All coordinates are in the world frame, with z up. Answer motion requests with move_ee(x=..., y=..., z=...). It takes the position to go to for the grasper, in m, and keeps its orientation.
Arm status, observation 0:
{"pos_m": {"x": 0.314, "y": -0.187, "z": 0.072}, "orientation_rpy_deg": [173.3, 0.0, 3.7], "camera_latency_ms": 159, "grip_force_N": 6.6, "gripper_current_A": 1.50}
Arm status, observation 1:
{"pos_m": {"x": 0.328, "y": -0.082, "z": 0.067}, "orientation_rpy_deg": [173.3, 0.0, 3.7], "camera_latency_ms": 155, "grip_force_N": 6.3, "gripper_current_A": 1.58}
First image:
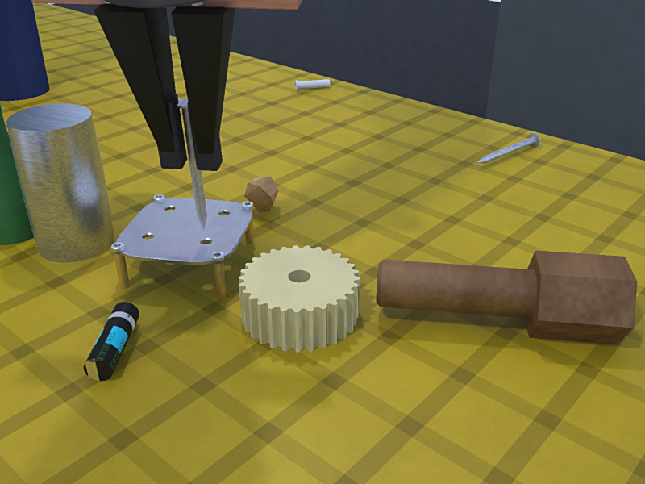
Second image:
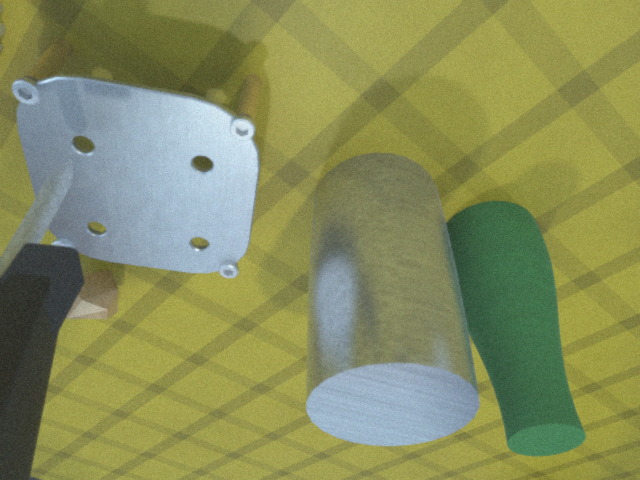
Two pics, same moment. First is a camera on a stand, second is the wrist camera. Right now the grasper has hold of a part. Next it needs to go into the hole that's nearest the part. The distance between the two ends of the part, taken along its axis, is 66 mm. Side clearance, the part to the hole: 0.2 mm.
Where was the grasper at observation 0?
{"x": 0.314, "y": -0.187, "z": 0.072}
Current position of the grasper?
{"x": 0.328, "y": -0.082, "z": 0.067}
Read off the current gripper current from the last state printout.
1.58 A
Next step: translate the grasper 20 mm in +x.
move_ee(x=0.348, y=-0.082, z=0.067)
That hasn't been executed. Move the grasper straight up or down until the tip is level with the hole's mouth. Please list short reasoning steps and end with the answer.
Now at {"x": 0.328, "y": -0.082, "z": 0.067}
Move by {"x": 0.000, "y": 0.000, "z": -0.008}
x: 0.328 + 0.000 = 0.328
y: -0.082 + 0.000 = -0.082
z: 0.067 - 0.008 = 0.059
=> move_ee(x=0.328, y=-0.082, z=0.059)
